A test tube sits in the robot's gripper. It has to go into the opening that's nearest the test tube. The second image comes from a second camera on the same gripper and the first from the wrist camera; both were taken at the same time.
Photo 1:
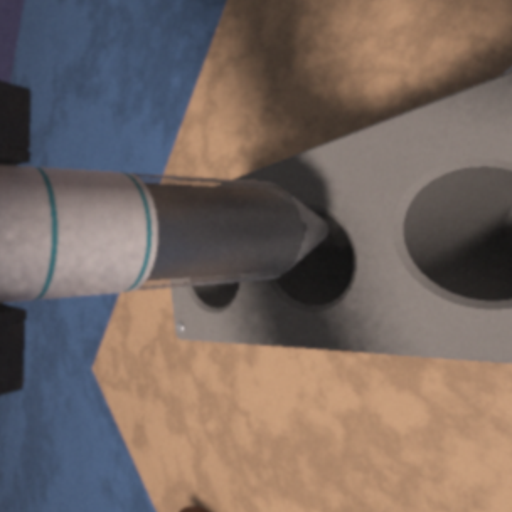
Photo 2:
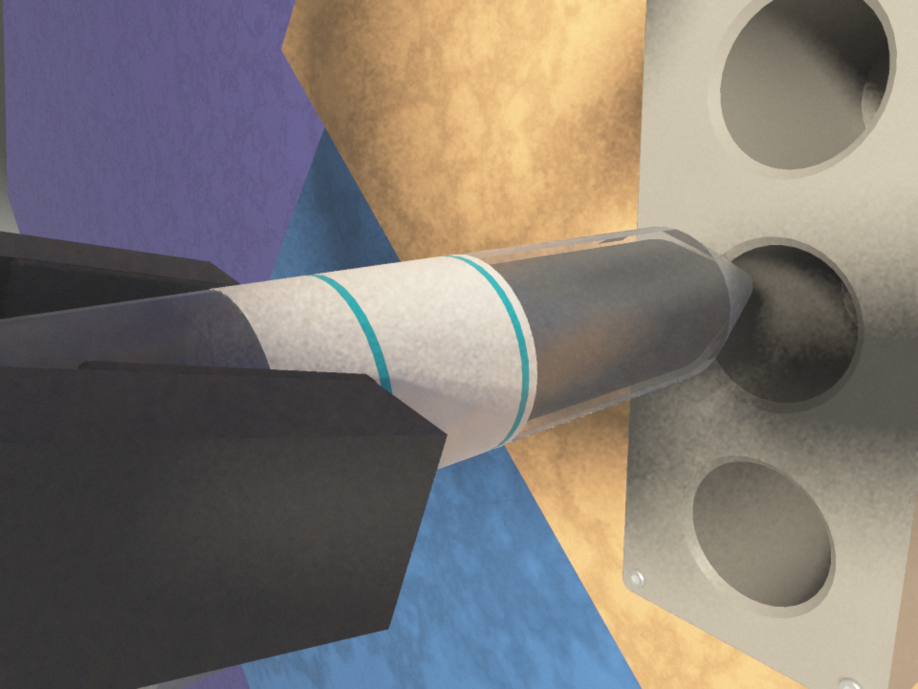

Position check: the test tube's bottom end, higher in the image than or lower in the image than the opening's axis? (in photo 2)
higher
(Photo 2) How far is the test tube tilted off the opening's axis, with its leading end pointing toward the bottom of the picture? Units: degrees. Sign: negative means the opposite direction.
-1
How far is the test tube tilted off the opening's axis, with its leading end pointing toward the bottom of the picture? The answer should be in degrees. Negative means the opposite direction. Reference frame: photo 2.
-1
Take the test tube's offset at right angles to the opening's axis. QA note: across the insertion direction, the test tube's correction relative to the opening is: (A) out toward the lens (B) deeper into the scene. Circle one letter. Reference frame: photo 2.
A
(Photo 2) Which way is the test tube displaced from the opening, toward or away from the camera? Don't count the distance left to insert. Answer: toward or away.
away
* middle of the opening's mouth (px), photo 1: (303, 256)
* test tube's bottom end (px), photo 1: (317, 229)
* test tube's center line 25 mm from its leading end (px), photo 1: (258, 230)
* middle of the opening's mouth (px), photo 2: (770, 326)
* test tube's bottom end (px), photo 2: (736, 286)
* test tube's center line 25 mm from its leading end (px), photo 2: (657, 305)
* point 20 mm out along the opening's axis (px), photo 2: (709, 344)
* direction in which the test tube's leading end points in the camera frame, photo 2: [0.78, -0.18, 0.60]
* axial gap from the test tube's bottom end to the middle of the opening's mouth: 0.2 mm
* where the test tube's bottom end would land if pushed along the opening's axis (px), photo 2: (737, 285)
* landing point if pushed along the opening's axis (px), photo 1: (318, 229)
